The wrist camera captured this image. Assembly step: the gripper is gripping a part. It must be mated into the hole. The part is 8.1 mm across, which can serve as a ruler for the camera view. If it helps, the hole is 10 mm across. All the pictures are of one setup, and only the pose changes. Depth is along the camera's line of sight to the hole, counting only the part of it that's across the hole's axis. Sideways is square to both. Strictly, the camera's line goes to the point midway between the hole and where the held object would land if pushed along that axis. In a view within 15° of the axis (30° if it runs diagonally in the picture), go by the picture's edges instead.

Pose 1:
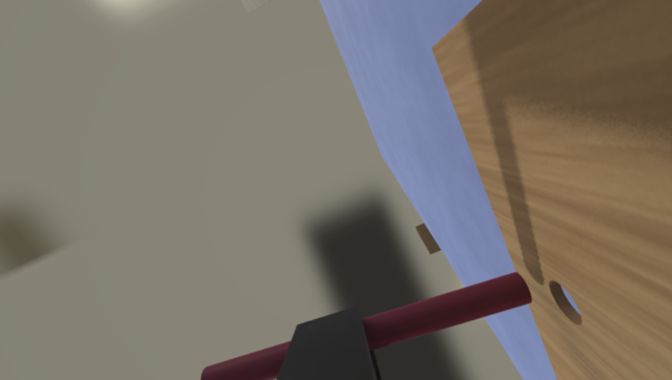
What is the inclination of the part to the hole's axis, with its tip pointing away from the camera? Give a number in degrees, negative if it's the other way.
+3.3

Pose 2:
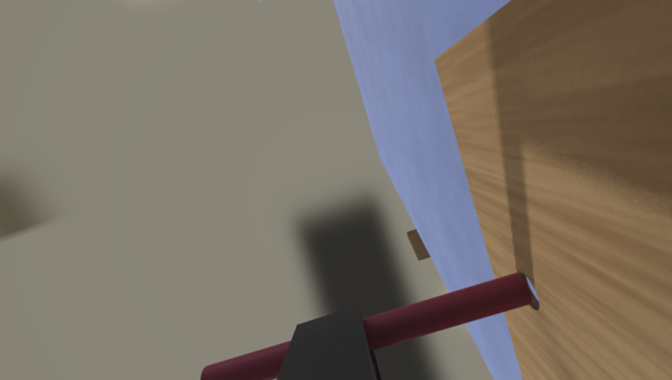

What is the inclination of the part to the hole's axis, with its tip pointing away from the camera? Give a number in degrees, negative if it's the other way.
+0.2

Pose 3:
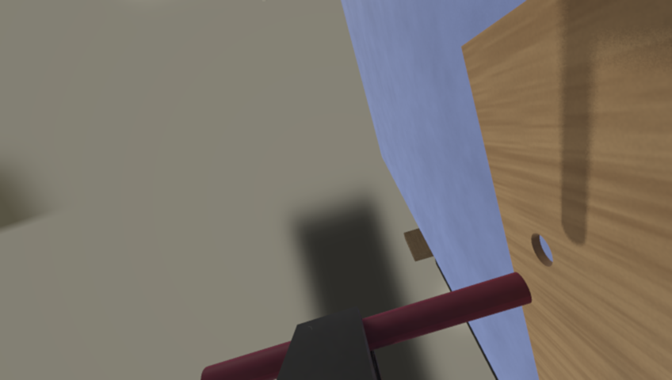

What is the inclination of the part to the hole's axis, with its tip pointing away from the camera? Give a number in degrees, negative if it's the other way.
-0.8

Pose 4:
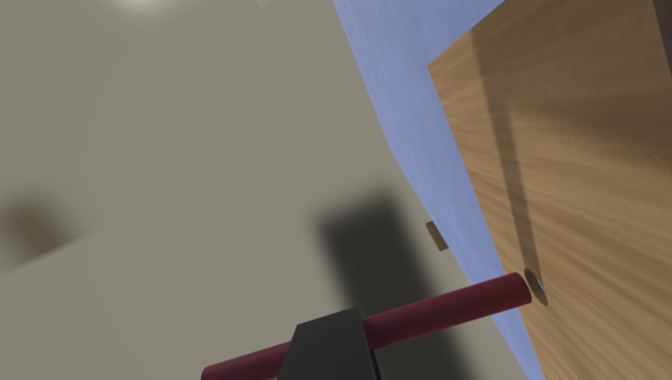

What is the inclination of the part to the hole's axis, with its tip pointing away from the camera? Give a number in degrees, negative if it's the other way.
+4.6

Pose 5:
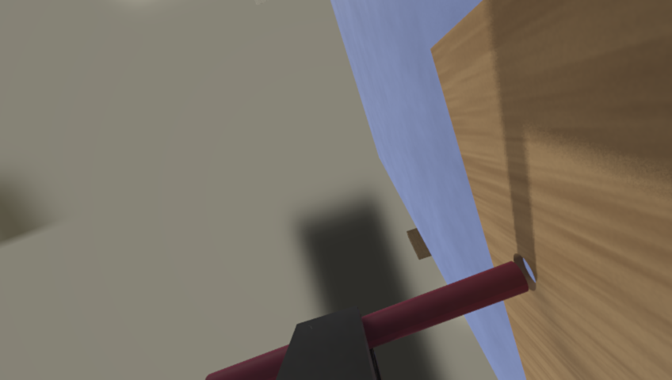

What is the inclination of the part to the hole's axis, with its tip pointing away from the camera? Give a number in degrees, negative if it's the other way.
-1.4

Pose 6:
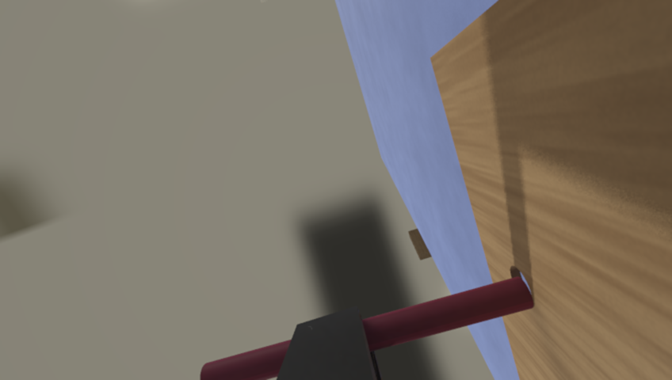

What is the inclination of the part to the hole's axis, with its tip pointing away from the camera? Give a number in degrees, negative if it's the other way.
+0.7

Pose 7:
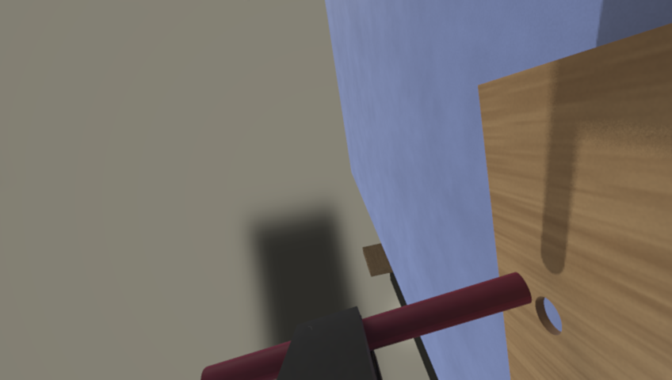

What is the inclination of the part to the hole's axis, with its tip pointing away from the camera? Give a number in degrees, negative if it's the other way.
-9.2

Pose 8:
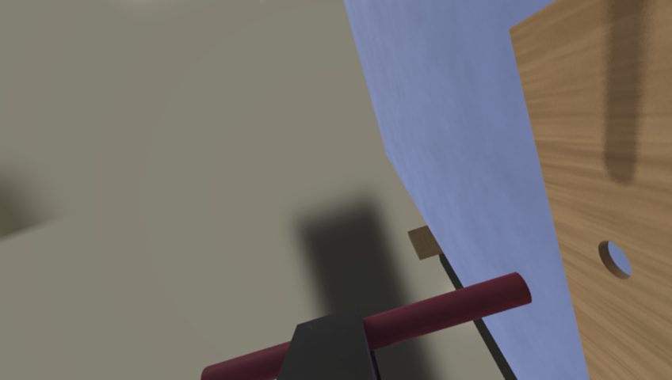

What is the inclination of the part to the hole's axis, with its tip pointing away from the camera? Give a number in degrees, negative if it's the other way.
0.0
